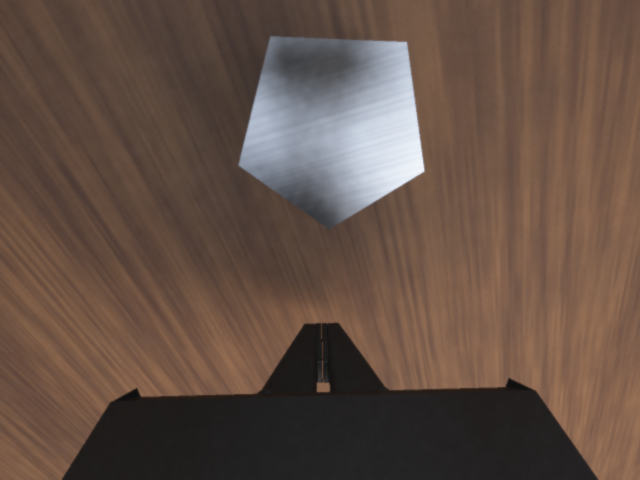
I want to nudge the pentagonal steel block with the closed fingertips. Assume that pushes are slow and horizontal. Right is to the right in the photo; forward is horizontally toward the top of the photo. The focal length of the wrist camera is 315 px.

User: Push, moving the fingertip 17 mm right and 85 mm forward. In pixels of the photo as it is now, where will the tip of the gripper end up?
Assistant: (374, 139)

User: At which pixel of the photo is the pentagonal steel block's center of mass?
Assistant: (330, 127)

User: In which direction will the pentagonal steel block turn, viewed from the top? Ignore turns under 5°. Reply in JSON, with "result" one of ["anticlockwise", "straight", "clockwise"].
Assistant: {"result": "anticlockwise"}
